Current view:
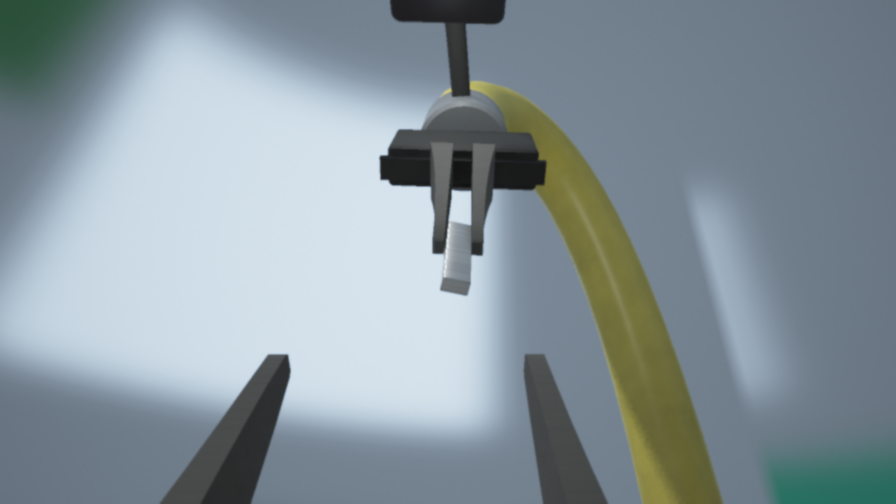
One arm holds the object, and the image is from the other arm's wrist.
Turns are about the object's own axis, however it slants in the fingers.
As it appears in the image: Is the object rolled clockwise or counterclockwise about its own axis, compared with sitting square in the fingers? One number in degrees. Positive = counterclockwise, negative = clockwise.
-11
